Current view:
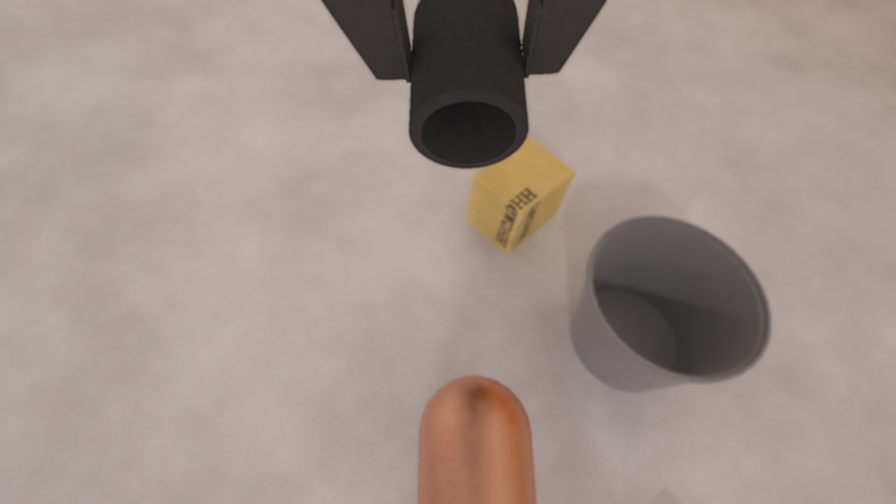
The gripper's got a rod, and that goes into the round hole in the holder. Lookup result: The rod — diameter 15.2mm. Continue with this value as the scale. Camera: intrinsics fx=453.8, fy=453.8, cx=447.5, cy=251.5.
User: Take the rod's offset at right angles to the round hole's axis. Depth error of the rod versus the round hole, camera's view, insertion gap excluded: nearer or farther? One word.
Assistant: farther
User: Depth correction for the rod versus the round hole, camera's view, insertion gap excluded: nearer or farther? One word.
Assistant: nearer
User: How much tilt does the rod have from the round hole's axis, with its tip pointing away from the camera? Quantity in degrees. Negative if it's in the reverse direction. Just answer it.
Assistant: 0.0
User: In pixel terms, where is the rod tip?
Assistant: (473, 376)
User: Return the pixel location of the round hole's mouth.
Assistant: (468, 135)
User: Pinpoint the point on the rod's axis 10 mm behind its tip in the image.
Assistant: (475, 454)
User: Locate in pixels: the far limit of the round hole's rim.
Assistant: (469, 163)
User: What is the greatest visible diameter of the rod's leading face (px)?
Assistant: 21
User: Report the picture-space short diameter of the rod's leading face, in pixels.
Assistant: 3
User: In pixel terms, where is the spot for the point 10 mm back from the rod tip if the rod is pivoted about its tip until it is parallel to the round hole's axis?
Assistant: (475, 454)
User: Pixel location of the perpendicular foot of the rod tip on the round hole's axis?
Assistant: (474, 369)
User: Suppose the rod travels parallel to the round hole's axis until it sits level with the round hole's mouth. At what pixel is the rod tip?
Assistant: (467, 156)
